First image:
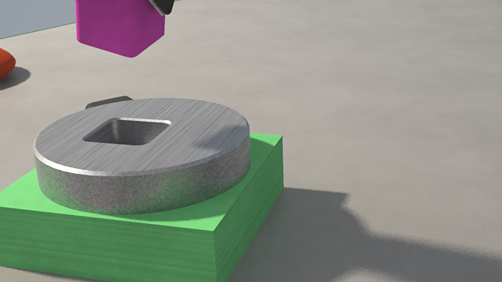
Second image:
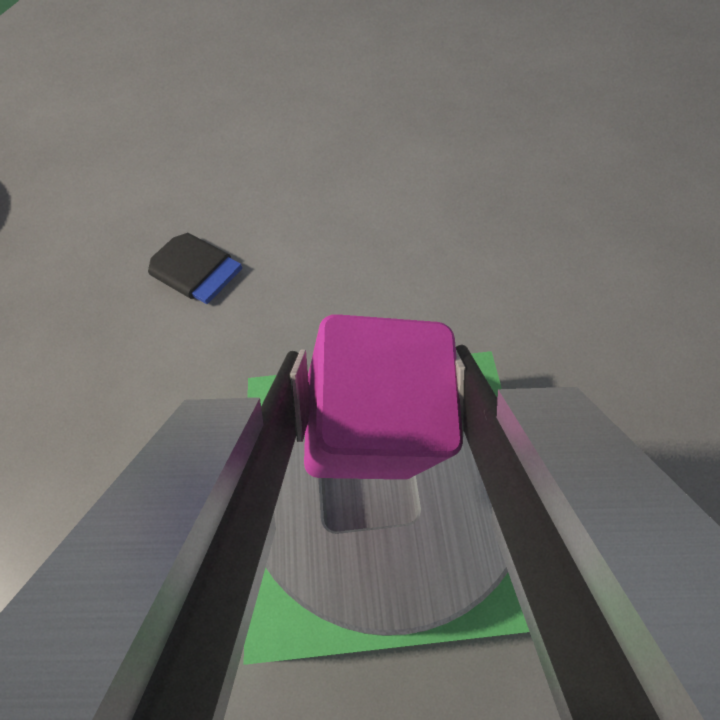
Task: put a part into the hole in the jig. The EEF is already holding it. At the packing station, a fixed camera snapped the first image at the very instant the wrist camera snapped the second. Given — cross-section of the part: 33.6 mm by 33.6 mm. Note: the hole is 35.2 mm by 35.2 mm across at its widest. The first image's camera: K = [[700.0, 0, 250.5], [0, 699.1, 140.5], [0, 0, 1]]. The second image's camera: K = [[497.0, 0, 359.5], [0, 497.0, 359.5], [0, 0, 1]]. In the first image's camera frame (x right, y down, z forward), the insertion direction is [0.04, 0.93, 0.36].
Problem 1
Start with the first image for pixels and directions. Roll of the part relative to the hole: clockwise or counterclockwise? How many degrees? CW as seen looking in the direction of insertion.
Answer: 5 degrees clockwise
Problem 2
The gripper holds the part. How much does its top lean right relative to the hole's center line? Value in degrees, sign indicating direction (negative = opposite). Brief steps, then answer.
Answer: Leading end at (121, 38)
10 mm back along its center line: (121, 20)
If it were straight, that would be at (119, 18)
The difference has a component of 2.1 px right
At about 2.06 px/mm, that's 2.1 / 2.06 = 1.0 mm
Its top leans asin(1.0 / 10) = 6° that way, so its leading end points left
Answer: 6
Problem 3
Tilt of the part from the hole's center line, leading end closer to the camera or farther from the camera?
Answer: farther
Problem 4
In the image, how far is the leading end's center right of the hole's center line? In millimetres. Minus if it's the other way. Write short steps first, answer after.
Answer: Leading end at (121, 38), hole at (127, 130)
Gap along the axis ≈ 47.8 mm
Pushed straight in, it lands at (131, 128)
Its miss has a component of 3.6 px right
Scale that way ≈ 1.95 px/mm
Offset = 3.6 / 1.95 = 1.8 mm
Answer: 1.8
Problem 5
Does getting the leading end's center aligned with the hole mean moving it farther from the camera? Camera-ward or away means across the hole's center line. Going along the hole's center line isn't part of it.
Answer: no
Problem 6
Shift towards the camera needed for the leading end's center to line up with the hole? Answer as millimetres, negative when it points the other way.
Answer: 3.1
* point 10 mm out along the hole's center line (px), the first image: (125, 112)
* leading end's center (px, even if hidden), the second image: (360, 422)
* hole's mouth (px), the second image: (367, 479)
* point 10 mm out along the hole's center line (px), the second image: (366, 471)
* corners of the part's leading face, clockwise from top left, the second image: (310, 371), (408, 376), (413, 476), (307, 474)
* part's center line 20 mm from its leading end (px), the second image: (374, 404)
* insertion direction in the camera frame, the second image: [0.05, 0.50, 0.87]
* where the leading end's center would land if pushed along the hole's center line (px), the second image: (366, 470)
